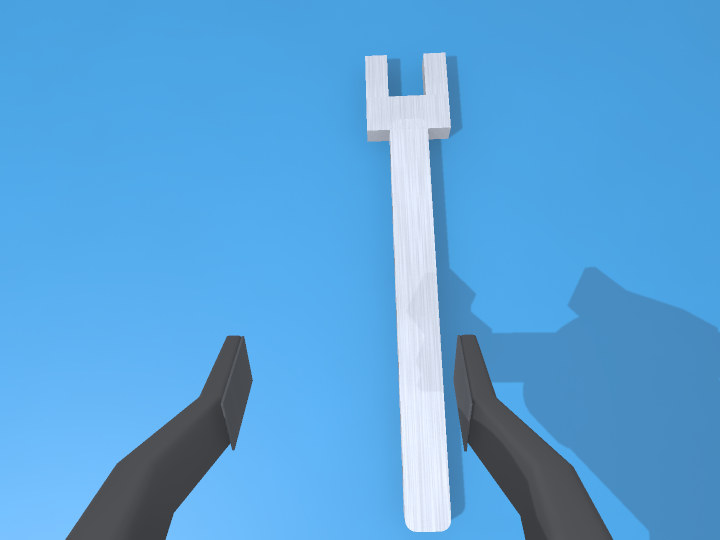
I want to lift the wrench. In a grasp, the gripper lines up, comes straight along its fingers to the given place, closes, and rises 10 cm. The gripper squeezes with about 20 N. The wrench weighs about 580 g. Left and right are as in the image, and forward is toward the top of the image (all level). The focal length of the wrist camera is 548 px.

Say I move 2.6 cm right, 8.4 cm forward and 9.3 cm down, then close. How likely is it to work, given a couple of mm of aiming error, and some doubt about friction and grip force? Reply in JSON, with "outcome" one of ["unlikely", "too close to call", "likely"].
{"outcome": "too close to call"}
